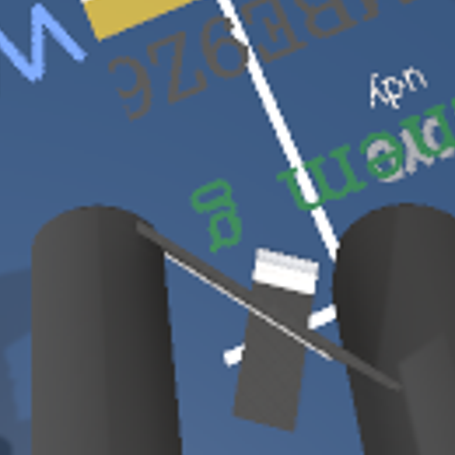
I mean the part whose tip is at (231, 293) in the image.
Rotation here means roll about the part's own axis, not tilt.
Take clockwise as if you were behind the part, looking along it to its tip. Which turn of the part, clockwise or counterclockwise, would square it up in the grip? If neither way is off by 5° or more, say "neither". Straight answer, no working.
Counterclockwise
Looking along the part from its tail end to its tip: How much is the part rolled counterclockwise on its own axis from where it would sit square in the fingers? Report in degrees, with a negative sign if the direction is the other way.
-31
